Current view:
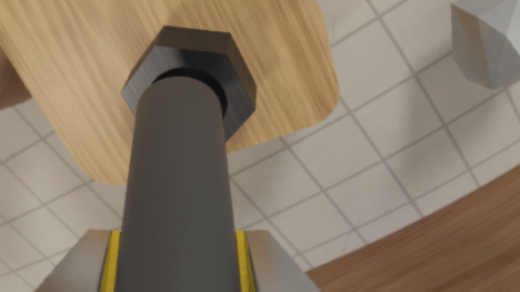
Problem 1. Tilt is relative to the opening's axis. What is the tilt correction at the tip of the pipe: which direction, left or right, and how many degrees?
Right, 8°
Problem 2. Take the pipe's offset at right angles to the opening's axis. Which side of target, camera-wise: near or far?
Near.
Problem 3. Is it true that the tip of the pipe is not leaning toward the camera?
Yes
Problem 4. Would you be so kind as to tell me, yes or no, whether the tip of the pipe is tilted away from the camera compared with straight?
Yes
